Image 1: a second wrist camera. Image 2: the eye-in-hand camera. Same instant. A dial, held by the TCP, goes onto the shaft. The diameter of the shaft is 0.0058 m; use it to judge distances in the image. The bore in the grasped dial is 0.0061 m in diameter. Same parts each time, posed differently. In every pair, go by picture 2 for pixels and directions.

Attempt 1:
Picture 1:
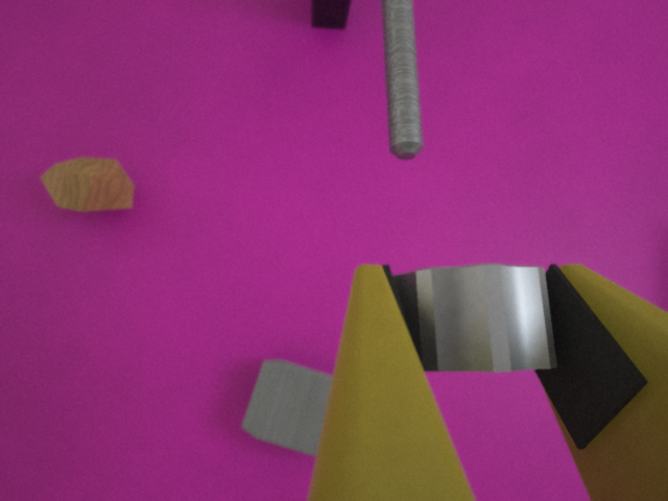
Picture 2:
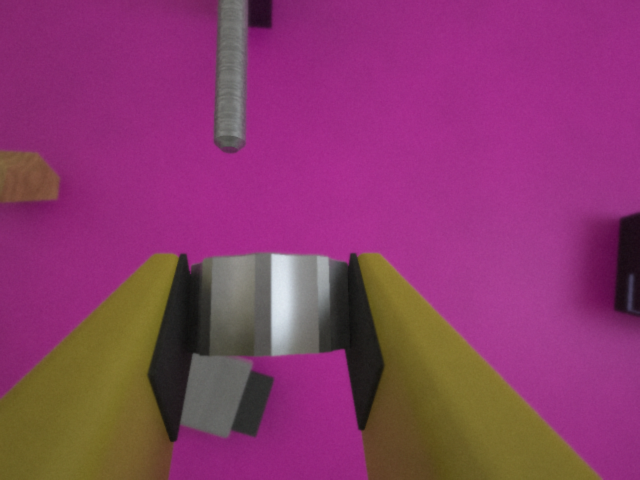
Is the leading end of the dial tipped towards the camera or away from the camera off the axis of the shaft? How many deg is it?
0.0 degrees
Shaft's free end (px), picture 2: (229,149)

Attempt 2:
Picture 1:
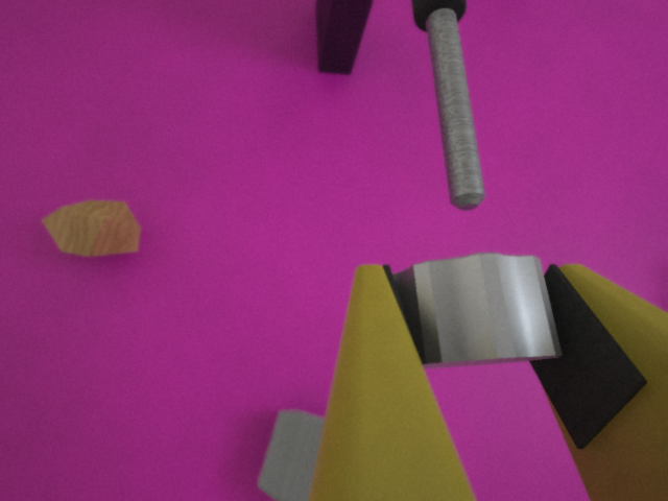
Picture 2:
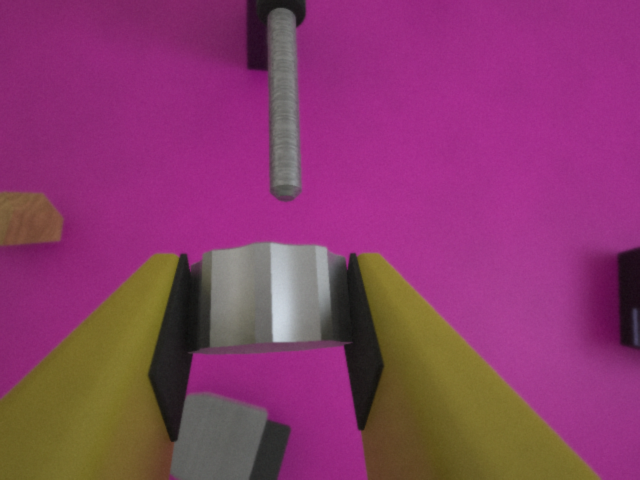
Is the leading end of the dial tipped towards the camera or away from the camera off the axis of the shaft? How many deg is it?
2.3 degrees away
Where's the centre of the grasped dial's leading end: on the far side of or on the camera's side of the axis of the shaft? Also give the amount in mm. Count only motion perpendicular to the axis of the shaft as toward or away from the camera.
2.0 mm to the far side
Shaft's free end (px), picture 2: (285,198)

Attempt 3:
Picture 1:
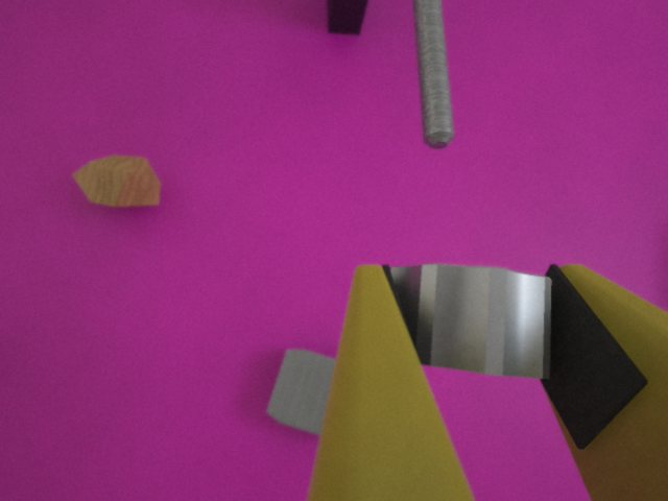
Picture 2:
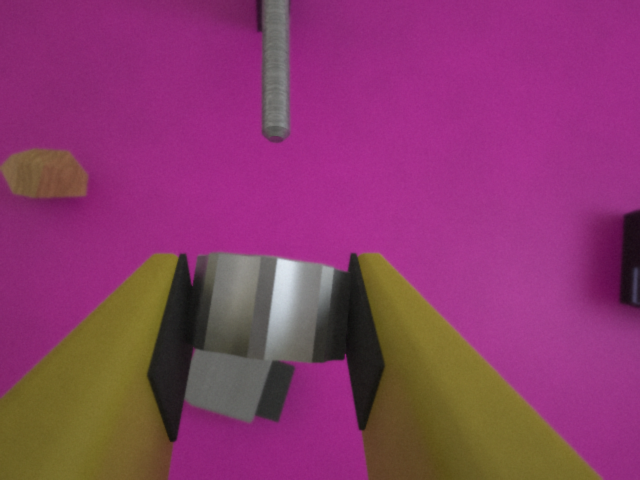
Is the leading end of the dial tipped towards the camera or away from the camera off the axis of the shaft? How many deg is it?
3.3 degrees towards
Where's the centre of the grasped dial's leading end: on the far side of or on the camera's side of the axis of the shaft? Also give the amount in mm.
5.4 mm to the camera's side
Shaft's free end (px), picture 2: (275,139)
